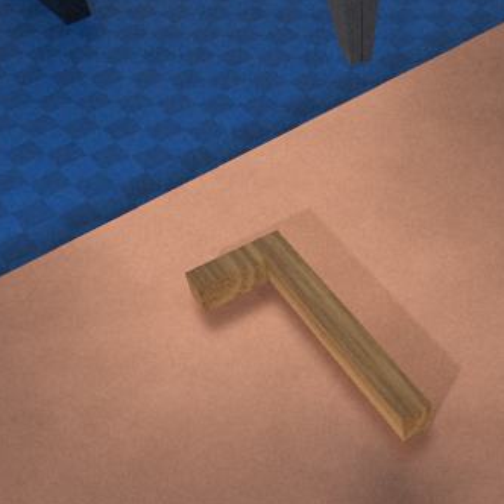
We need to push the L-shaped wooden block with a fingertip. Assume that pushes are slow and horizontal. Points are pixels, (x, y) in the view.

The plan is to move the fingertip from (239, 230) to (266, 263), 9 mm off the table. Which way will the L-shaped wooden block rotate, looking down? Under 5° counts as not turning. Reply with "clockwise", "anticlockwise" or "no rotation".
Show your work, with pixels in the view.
In the view, it goes mostly down.
The center of mass is at (311, 315).
The push's line passes through the center of mass.
Pushing down, through the center of mass, slides it with almost no turn.
Answer: no rotation
